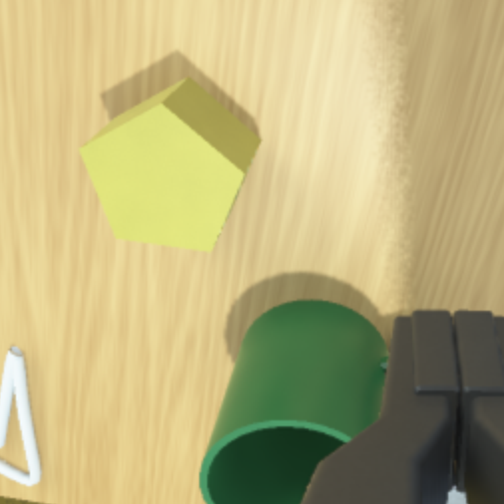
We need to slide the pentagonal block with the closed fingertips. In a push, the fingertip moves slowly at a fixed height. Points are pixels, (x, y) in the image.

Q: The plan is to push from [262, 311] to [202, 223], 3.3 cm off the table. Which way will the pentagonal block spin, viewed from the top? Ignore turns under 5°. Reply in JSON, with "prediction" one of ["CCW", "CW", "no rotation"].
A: {"prediction": "no rotation"}
